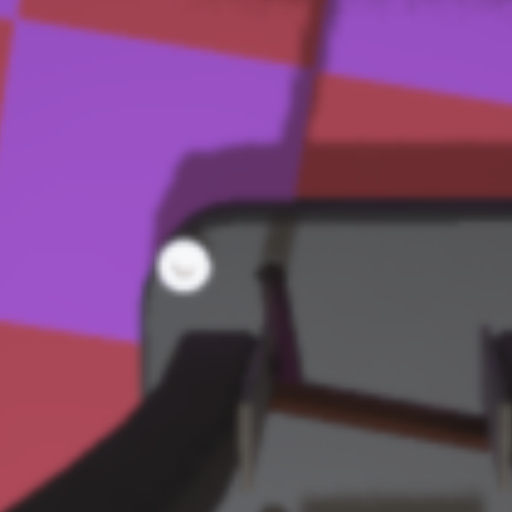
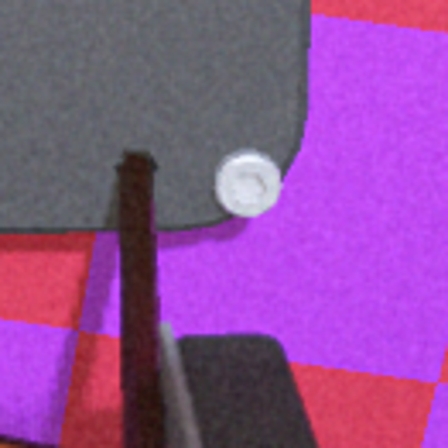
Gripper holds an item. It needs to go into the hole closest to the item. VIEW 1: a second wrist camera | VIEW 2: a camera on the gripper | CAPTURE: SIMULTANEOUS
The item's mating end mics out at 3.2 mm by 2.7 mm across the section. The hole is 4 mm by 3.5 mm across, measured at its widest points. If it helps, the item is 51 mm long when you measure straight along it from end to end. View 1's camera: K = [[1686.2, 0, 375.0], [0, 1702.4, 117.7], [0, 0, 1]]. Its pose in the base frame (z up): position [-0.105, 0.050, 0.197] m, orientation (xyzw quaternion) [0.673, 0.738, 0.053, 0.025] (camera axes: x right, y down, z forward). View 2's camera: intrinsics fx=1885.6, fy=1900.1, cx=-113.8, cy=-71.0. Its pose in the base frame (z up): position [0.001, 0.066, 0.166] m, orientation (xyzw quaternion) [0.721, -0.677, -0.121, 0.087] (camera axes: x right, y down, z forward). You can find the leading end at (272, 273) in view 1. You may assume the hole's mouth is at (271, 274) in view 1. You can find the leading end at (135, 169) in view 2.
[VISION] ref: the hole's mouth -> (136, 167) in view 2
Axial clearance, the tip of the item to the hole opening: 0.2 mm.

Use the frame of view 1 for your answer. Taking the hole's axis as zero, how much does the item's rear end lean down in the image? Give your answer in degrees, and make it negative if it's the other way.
0
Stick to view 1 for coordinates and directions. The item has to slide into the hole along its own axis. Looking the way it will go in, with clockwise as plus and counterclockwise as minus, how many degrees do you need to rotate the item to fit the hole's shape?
-12°
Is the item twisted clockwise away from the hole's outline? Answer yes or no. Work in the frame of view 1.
Yes
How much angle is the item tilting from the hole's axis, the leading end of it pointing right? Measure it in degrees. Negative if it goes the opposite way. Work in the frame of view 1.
-3
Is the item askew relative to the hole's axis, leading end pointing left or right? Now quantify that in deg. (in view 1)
3 deg left
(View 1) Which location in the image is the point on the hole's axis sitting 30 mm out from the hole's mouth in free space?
(263, 339)
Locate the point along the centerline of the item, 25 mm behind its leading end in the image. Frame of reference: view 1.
(280, 326)
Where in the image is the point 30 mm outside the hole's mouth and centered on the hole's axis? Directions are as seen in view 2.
(165, 335)
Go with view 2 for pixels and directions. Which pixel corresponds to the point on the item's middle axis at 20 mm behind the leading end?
(139, 274)
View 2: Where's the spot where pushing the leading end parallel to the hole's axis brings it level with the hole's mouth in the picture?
(135, 168)
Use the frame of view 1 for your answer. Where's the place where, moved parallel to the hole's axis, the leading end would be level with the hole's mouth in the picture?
(272, 273)
